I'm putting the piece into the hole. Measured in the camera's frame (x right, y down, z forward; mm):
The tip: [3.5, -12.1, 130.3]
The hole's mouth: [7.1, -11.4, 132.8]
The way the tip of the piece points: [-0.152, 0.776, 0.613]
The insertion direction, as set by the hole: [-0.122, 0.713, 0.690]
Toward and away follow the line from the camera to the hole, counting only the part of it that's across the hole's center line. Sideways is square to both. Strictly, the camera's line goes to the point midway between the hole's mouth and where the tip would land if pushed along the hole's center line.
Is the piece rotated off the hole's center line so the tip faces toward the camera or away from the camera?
Toward

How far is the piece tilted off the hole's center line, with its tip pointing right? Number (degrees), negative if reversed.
-1

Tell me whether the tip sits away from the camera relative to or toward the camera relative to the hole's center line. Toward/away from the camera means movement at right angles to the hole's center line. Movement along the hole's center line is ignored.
Toward

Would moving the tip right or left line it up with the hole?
Right
